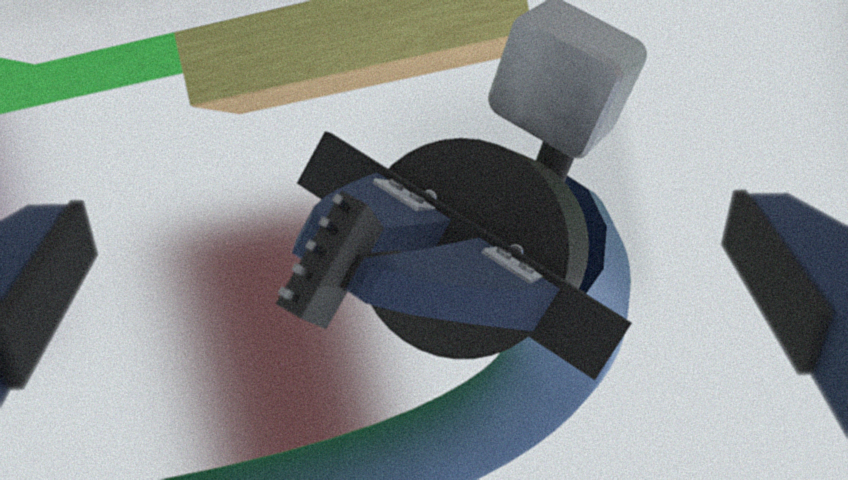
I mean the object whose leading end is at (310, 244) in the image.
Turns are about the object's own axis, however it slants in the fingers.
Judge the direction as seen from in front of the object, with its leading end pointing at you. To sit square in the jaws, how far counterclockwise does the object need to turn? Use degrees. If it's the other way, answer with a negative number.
-5
